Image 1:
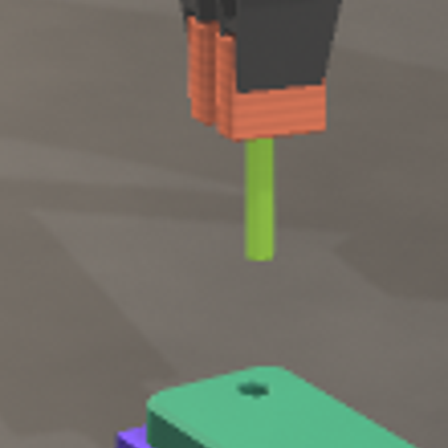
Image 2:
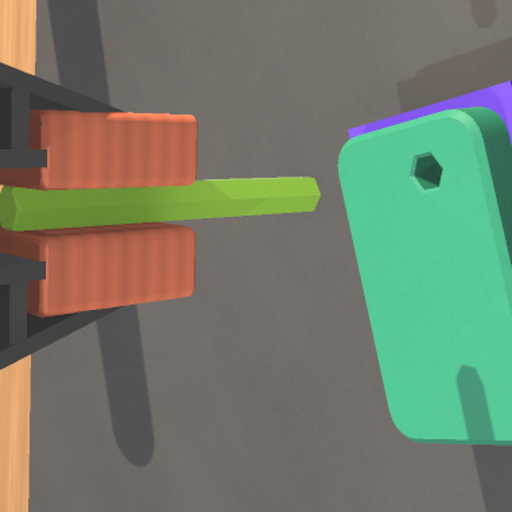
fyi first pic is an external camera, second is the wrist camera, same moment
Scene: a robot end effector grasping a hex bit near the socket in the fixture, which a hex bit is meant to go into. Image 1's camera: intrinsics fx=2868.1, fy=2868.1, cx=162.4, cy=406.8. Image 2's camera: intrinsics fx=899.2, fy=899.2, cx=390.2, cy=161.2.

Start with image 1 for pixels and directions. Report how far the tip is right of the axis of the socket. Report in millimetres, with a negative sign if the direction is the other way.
-0.2

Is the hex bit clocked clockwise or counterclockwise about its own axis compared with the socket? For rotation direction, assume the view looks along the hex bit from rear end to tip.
Clockwise

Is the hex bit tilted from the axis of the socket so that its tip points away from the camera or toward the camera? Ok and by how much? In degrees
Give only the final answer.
Toward, 5 degrees

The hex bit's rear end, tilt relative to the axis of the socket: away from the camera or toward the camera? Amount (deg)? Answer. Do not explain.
Away, 5 degrees

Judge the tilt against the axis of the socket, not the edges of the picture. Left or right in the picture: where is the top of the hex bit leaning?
Left

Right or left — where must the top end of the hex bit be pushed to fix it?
It must be pushed to the right.

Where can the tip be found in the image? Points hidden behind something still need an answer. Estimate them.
(260, 257)

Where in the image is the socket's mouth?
(254, 388)

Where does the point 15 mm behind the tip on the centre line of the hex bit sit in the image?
(260, 164)

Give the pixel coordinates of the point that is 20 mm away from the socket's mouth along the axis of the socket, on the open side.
(260, 272)

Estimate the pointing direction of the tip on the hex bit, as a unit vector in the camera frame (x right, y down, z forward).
[0.02, 0.94, 0.34]

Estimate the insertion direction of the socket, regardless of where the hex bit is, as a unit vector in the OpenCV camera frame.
[-0.04, 0.91, 0.42]

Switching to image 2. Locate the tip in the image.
(309, 193)

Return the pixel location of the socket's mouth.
(426, 172)

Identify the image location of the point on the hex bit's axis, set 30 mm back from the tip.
(78, 204)

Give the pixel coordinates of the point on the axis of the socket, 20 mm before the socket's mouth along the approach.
(324, 192)

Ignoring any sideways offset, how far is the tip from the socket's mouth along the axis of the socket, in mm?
22.5 mm

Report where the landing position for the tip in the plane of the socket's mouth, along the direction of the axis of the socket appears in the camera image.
(425, 171)

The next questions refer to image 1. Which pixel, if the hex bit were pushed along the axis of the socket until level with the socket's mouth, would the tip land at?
(253, 388)
